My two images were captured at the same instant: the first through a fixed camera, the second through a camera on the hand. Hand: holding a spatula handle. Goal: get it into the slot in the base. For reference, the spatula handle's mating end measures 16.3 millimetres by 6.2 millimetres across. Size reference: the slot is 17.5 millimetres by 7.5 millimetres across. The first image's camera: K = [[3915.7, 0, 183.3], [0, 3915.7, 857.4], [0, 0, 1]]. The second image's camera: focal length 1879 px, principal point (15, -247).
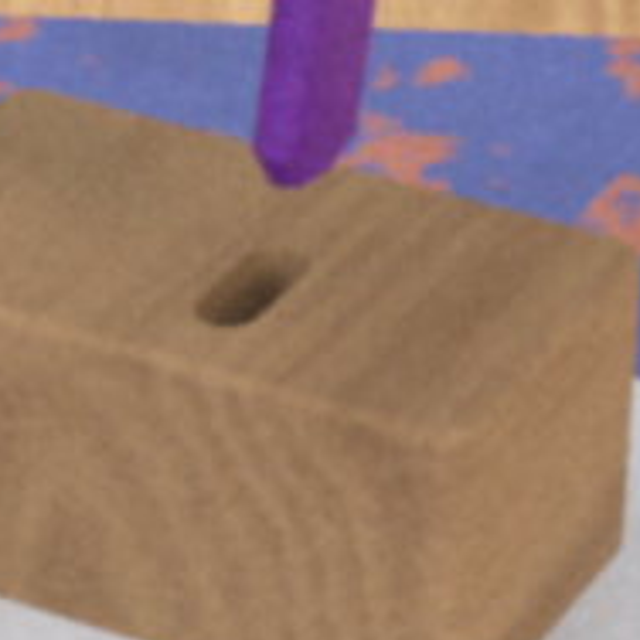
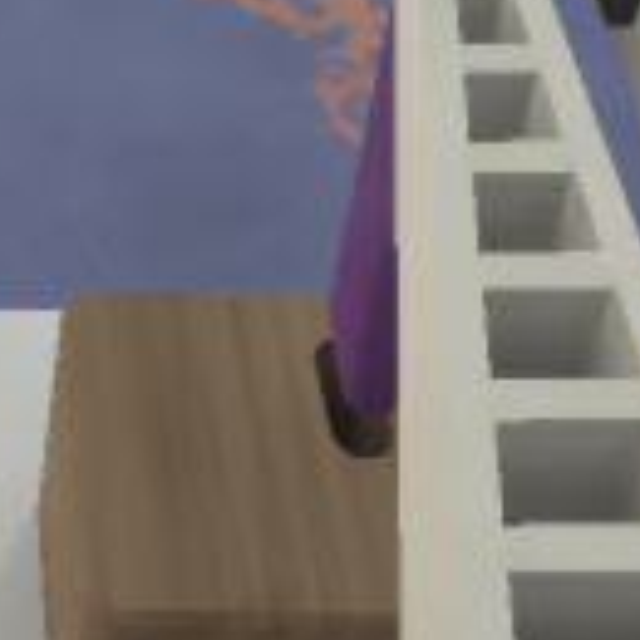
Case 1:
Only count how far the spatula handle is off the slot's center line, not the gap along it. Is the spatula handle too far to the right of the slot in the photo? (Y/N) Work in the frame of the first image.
Y

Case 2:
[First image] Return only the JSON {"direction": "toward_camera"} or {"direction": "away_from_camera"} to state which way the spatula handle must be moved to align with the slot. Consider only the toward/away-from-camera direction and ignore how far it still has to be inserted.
{"direction": "toward_camera"}

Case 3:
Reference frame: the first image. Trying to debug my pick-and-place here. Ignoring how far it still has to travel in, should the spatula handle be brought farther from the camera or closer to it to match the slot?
Closer

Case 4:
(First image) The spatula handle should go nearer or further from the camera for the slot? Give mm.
Nearer, 4.0 mm.

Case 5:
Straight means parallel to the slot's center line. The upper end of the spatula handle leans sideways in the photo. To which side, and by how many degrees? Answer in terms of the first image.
Right, 8°

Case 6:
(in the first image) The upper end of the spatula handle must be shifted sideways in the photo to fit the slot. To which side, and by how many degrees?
Left, 8°

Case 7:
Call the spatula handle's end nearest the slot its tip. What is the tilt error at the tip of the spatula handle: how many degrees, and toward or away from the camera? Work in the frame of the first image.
6° toward the camera

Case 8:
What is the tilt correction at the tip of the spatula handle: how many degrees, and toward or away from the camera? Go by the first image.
6° away from the camera
